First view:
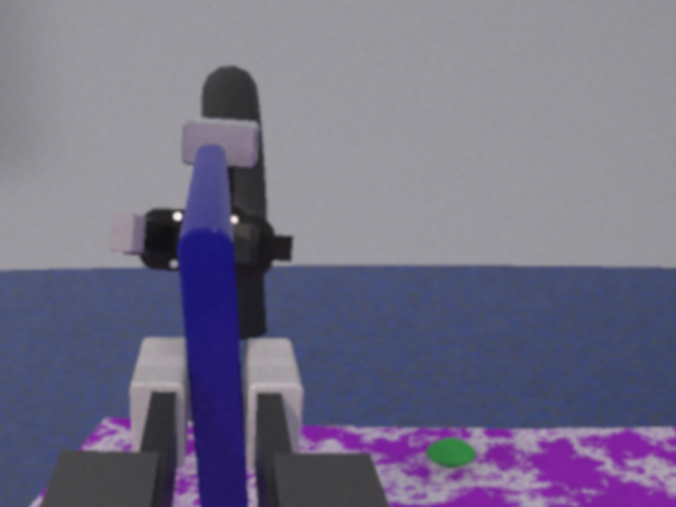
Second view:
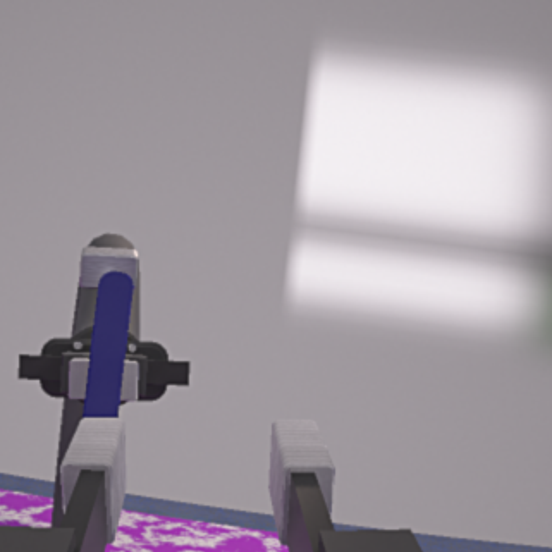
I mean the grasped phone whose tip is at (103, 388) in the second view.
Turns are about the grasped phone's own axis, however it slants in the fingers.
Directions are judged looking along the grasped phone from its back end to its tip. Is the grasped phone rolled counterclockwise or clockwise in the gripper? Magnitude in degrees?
4° counterclockwise
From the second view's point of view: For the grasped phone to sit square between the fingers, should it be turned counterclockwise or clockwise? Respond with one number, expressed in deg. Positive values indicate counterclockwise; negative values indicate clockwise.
4
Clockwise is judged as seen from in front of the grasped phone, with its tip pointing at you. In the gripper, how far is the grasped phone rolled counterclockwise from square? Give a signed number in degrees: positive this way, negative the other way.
-4
